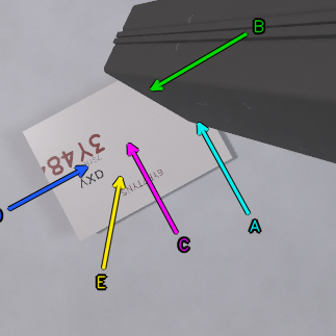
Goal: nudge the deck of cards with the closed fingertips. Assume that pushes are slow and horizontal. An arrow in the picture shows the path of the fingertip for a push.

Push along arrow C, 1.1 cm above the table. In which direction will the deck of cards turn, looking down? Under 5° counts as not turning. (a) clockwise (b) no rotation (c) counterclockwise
b
